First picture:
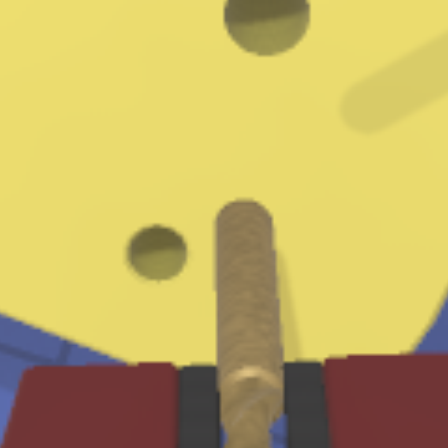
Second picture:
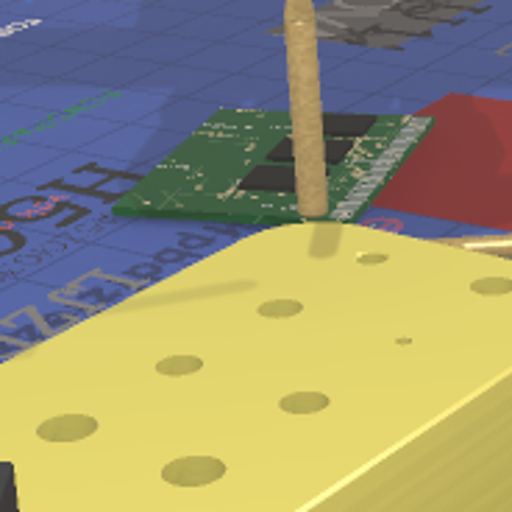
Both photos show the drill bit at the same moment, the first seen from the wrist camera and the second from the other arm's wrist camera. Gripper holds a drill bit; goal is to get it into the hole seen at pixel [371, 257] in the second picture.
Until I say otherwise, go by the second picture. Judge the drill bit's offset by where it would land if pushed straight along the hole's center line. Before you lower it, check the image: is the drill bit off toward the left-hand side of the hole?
Yes
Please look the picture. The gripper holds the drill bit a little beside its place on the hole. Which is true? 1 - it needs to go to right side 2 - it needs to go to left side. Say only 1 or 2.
1
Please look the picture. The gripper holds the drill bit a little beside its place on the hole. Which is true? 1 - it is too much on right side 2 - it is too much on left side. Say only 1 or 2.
2
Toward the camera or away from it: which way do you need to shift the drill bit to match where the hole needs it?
Away
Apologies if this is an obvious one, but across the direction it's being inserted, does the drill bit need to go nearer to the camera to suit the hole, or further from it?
further
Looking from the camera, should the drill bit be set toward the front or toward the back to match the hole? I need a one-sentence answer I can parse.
It should be set toward the back.
